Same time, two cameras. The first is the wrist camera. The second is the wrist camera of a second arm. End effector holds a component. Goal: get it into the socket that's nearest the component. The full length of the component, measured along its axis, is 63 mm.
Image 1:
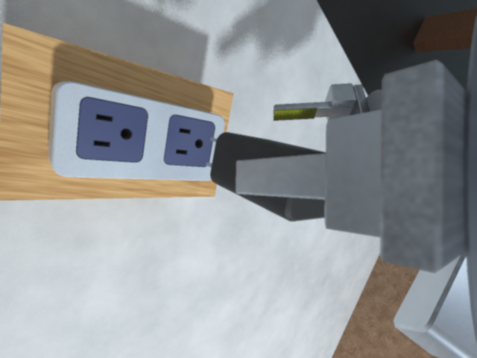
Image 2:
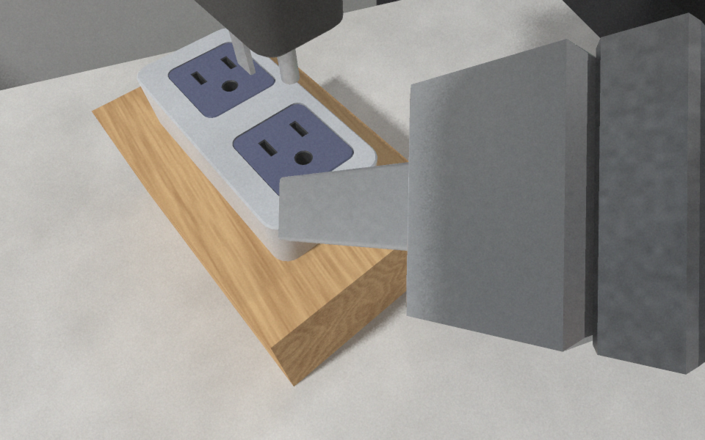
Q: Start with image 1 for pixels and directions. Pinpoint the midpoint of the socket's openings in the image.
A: [190, 142]
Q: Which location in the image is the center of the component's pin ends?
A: [221, 152]
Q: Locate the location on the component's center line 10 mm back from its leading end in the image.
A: [232, 156]
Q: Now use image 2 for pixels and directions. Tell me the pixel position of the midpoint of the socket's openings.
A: [292, 147]
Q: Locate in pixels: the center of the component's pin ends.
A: [277, 68]
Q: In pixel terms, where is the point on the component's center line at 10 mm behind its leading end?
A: [271, 35]
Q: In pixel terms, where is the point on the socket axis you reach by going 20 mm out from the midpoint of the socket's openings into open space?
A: [284, 102]
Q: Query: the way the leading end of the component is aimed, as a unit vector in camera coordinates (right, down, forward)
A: [0.02, 0.53, 0.85]
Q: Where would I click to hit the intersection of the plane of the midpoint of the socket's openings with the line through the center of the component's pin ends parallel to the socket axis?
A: [292, 147]
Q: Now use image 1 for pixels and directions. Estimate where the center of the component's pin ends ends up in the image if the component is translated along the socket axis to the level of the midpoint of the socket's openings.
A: [190, 142]
